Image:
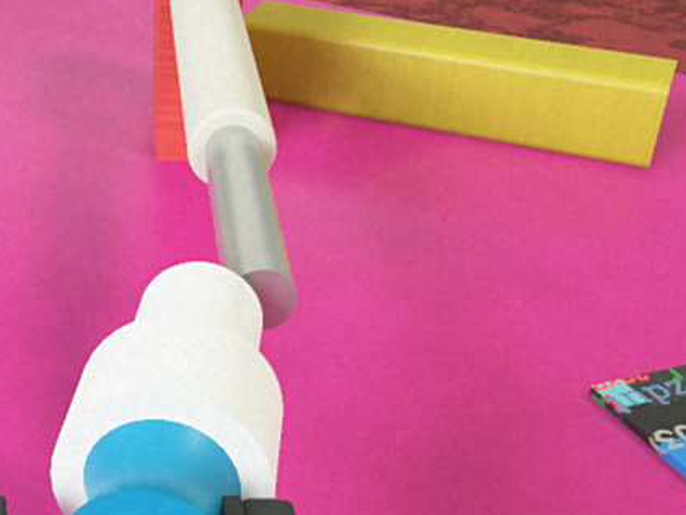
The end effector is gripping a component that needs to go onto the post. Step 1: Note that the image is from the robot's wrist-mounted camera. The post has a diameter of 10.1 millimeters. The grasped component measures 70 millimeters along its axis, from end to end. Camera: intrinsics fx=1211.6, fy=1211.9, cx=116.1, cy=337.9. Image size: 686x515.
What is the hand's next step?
Tilt the component's back end 9° right and 5° away from the camera, pivoting on its leading end. Move the component 8.7 mm right. Then push it straight on.
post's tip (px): [261, 300]
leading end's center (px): [201, 316]
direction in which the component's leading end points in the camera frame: [0.17, -0.49, 0.85]
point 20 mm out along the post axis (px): [276, 381]
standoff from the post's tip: 1.7 mm
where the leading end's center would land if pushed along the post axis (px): [200, 310]
